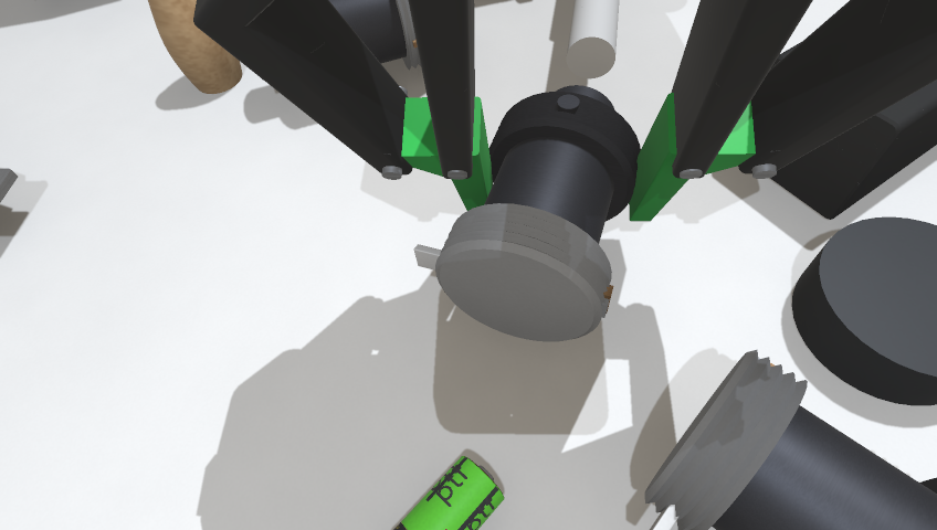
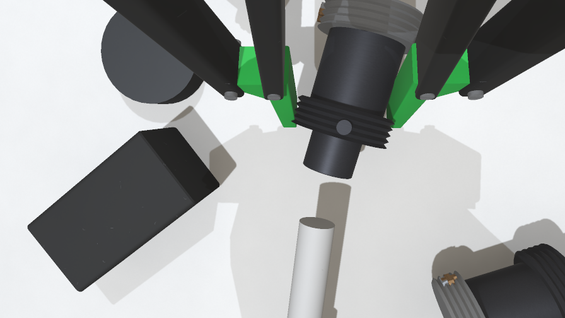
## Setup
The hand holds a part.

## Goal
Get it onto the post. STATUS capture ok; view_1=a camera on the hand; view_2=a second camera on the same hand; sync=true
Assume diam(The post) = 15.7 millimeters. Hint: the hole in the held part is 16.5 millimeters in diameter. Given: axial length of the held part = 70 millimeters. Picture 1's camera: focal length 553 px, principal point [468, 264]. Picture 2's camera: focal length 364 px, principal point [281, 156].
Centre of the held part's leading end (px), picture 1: [580, 115]
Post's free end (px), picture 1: [590, 58]
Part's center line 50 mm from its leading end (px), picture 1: [535, 238]
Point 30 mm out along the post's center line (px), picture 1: [584, 121]
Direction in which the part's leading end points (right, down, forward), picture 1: [0.34, -0.79, 0.52]
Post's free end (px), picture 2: [317, 222]
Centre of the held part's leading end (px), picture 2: [327, 170]
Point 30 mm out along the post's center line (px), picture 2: [326, 155]
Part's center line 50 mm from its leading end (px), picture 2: [361, 57]
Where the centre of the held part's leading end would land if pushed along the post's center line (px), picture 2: [320, 220]
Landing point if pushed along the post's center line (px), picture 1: [585, 67]
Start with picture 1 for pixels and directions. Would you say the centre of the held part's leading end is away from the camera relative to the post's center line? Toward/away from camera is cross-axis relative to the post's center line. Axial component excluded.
Yes
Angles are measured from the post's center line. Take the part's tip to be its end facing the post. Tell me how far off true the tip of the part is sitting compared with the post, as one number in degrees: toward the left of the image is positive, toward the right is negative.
-9°
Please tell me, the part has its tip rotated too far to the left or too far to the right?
Too far to the right.
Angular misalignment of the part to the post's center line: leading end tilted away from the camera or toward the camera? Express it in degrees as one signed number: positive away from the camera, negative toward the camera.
1
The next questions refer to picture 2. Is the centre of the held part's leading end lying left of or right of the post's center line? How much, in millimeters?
Right, 1.3 mm
